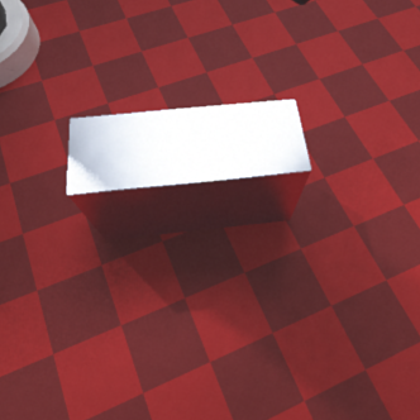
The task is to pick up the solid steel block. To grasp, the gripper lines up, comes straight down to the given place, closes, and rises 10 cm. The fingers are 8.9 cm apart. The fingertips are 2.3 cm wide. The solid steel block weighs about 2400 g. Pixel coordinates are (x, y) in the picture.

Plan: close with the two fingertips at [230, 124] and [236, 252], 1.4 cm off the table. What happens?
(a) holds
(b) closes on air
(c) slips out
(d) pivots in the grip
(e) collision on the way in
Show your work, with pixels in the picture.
Way in: clear.
The fingers overlap it by 4.8 cm from their tips.
Width at the pads: 4.5 cm
Once gripped, the pads press on it about 5° from head-on.
Weight: about 2400 g
Center of mass: [193, 175], 2.3 cm horizontally from the middle of where it's gripped
That's more twist than the pads can resist.
Answer: d
